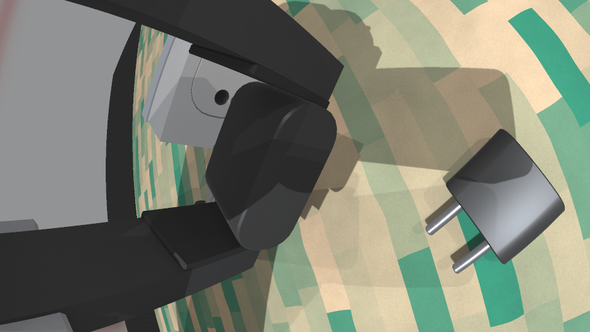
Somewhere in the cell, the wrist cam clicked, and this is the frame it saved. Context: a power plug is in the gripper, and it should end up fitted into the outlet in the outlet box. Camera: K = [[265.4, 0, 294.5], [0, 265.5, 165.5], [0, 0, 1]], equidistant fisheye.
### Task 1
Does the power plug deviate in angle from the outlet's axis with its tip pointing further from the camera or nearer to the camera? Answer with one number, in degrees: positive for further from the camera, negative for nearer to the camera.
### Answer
11
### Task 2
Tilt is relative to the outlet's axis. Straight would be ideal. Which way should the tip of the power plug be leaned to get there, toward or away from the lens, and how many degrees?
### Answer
Toward the lens, 11°
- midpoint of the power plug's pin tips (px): (226, 124)
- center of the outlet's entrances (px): (230, 75)
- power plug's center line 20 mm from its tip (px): (244, 143)
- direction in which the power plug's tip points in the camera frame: [-0.51, -0.42, 0.75]
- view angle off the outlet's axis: 31°
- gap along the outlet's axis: 10.0 mm
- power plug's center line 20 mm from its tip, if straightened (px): (254, 147)
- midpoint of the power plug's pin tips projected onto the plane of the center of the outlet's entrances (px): (215, 115)
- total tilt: 12°
